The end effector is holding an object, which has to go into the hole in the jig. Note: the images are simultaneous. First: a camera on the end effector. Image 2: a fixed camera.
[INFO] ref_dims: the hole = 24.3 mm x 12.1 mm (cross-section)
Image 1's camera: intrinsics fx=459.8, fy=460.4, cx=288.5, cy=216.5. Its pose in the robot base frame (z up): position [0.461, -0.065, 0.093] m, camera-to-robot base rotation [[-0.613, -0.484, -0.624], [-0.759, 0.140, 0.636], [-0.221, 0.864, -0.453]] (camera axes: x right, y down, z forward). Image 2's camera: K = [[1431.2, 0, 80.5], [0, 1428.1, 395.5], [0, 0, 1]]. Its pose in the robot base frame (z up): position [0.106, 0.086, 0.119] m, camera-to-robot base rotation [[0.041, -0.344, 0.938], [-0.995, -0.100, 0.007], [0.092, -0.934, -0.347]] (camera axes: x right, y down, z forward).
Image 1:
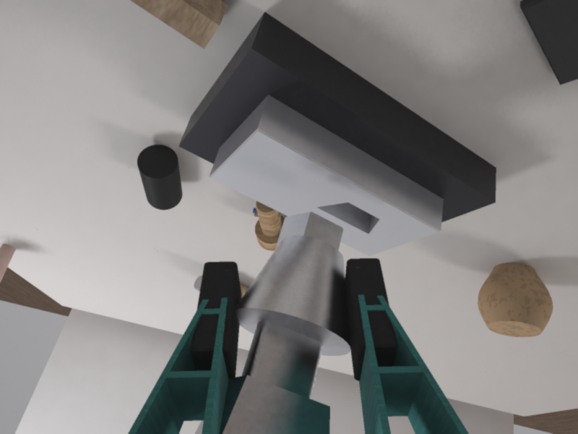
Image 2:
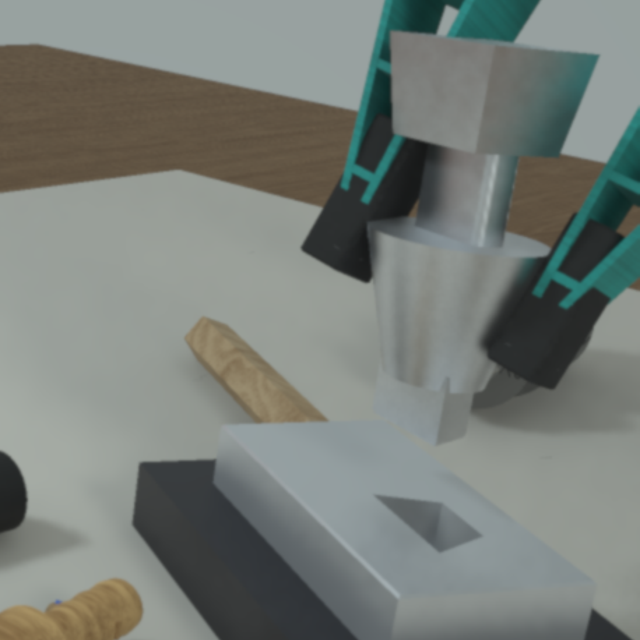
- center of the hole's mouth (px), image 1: (353, 216)
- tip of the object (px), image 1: (319, 224)
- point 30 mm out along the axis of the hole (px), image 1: (339, 295)
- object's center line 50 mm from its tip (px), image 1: (278, 379)
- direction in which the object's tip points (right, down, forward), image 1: [0.26, -0.83, 0.49]
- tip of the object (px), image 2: (423, 428)
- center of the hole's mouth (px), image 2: (433, 520)
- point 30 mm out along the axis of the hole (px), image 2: (464, 365)
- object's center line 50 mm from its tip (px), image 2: (470, 164)
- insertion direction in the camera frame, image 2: [-0.09, 0.93, 0.35]
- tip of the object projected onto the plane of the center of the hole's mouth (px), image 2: (413, 485)
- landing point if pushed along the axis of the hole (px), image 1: (326, 193)
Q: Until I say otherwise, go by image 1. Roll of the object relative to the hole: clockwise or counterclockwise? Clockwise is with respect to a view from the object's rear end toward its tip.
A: counterclockwise
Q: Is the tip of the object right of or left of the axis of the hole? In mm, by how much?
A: left, 10.6 mm
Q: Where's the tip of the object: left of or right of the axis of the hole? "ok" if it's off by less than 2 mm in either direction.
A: left
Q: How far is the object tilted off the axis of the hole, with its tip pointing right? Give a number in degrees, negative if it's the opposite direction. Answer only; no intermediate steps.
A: 2
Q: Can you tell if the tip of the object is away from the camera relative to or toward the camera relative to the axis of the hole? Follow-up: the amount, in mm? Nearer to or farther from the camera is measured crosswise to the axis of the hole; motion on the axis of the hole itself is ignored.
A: toward, 11.7 mm
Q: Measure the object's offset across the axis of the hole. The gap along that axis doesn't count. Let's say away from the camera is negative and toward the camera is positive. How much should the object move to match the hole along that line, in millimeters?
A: -11.7 mm
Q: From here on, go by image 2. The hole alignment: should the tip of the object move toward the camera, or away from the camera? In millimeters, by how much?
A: toward, 15.1 mm
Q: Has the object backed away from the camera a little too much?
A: Yes
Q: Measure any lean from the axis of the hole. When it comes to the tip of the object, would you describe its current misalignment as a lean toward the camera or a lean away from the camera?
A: Toward
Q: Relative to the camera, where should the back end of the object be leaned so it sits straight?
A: Toward the camera
